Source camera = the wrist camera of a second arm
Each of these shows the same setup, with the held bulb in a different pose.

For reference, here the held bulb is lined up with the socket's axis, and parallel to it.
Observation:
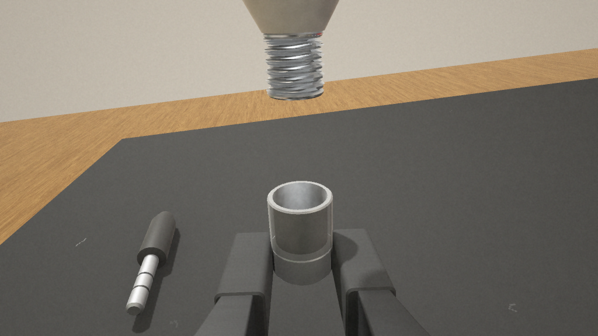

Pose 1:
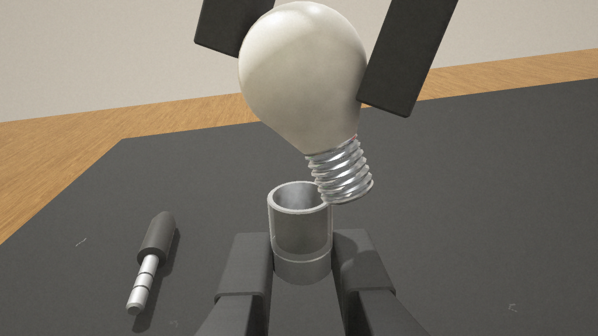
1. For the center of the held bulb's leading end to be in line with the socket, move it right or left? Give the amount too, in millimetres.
left, 13 mm

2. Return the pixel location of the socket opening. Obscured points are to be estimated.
[299, 195]

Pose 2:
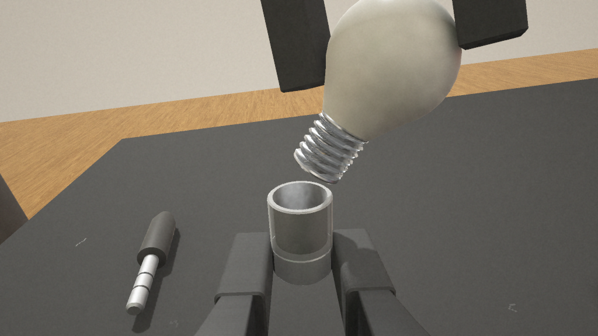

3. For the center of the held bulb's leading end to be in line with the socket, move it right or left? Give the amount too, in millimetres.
left, 4 mm

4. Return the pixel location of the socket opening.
[299, 195]

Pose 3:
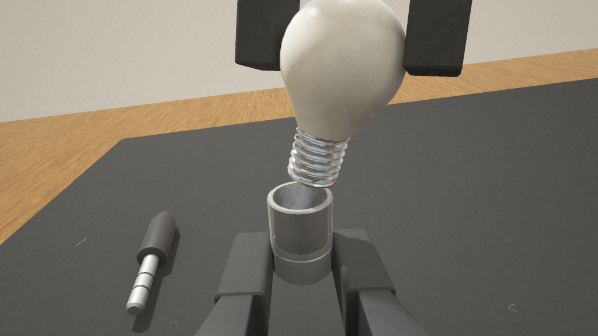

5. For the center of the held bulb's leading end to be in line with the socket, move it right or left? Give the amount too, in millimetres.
left, 3 mm

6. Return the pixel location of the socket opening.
[299, 195]

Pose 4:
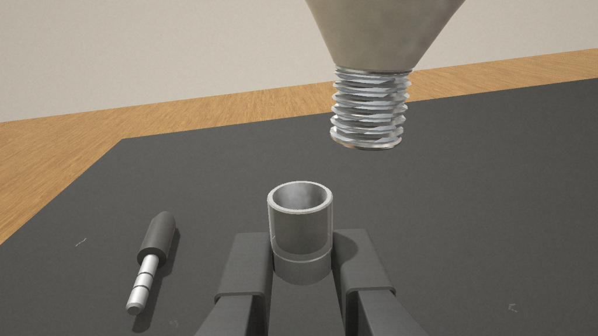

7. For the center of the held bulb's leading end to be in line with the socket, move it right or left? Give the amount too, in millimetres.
left, 15 mm

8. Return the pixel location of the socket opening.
[299, 195]

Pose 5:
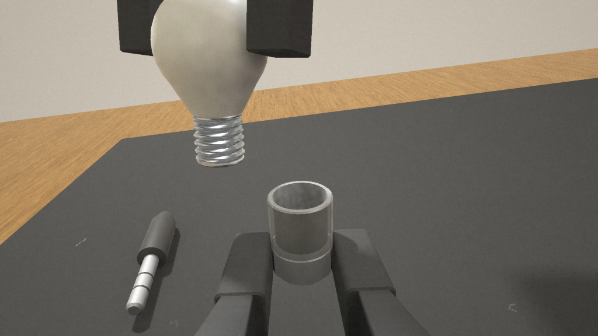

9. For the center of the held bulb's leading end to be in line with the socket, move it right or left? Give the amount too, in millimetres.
right, 21 mm

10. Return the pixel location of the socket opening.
[299, 195]

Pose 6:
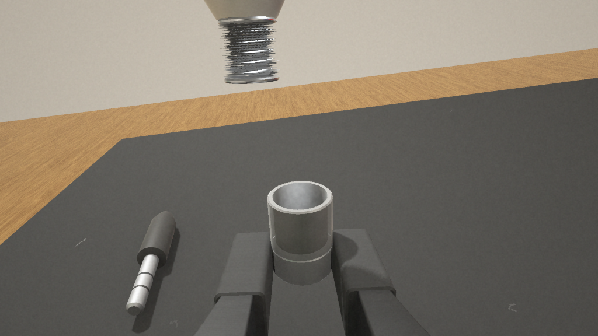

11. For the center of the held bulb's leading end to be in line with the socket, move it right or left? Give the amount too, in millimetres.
right, 10 mm

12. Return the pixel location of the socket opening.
[299, 195]
